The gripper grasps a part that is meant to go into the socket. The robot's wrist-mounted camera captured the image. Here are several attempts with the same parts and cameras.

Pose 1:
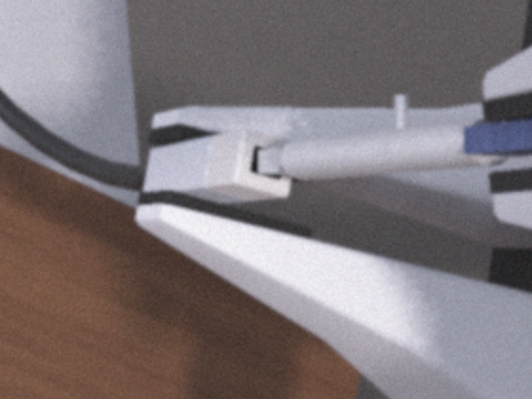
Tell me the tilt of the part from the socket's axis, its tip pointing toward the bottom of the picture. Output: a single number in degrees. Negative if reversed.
-3
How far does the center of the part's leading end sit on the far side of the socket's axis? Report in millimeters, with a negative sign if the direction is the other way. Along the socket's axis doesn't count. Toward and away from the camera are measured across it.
0
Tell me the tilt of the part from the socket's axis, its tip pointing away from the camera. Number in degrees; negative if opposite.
-7
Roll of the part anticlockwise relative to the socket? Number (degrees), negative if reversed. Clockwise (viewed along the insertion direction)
12
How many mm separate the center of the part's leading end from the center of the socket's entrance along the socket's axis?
0 mm

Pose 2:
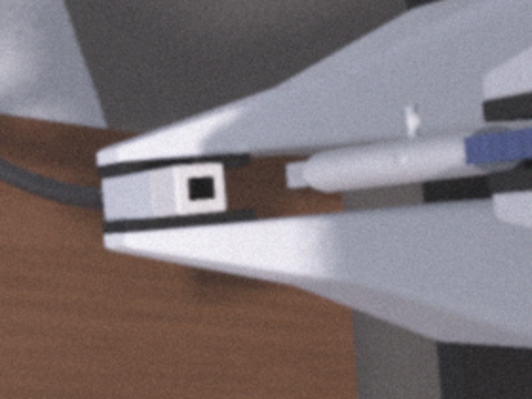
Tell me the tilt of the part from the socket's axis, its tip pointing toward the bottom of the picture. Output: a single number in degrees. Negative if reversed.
0
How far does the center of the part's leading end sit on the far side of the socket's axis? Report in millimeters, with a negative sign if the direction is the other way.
0
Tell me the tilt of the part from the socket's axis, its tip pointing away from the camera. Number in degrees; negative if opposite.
0
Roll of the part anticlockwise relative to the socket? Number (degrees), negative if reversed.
0
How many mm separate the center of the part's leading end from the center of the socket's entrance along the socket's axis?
23 mm

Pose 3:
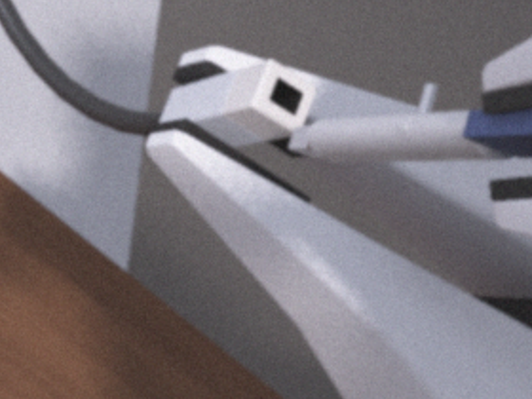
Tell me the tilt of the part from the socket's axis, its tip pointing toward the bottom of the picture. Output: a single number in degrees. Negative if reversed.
-5
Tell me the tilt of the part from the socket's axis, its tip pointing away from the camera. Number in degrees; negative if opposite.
4
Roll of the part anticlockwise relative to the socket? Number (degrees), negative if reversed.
11
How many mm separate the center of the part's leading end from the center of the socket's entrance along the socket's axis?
3 mm
